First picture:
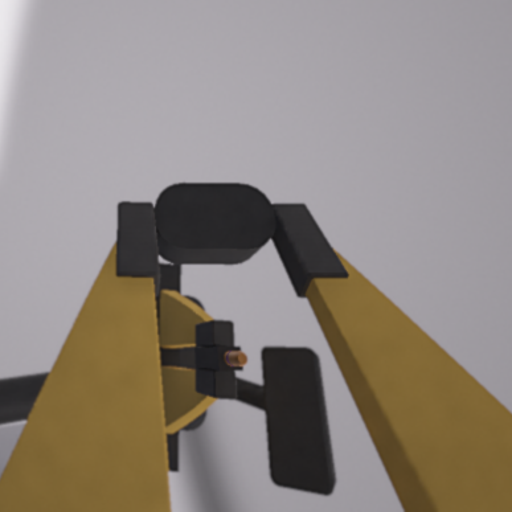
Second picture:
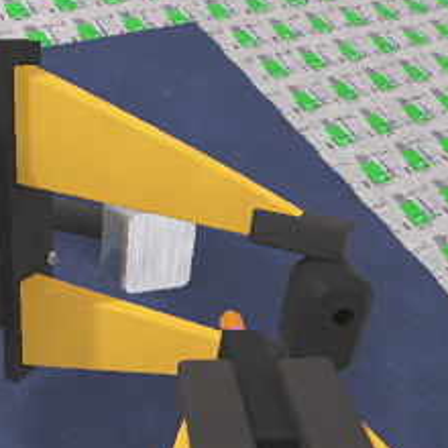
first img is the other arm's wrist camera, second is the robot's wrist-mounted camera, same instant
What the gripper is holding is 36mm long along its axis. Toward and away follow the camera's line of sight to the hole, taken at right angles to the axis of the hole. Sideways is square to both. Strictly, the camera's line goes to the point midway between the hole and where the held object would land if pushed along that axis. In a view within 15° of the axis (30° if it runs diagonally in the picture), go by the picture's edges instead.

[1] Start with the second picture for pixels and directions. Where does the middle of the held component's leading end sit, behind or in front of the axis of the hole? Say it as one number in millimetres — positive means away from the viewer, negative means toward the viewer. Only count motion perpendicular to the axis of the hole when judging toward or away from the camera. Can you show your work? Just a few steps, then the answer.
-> The second picture: tip at (229, 316), hole at (343, 317)
The first picture: tip at (242, 358), hole at (217, 232)
Let g be the gap along the axis, d the offset away from the second picture's camera, and s the offset to the right in the second picture
s ≈ -21.1 mm
In the second picture it looks -11.2 mm out along the axis: 0.55 g + 0.83 d + 0.11 s = -11.2
In the first picture it looks 25.7 mm across the axis (right is positive): -1.0 d - 0.05 s = 25.7
Solving: g = 21.0 mm, d = -24.6 mm
Answer: -24.6

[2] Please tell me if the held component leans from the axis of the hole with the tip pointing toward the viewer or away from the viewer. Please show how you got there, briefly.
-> If it were straight, the held component would be seen about 29° from end-on
It's seen about 35° from end-on
Its rear end leans 35 - 29 = 6° away from the viewer, so its tip points toward the viewer
Answer: Toward
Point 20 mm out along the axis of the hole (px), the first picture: (203, 253)
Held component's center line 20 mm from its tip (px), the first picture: (219, 358)
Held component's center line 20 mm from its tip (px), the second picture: (249, 383)
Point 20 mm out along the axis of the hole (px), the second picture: (373, 363)
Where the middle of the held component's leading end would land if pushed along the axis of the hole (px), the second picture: (217, 273)
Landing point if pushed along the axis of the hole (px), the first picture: (267, 354)
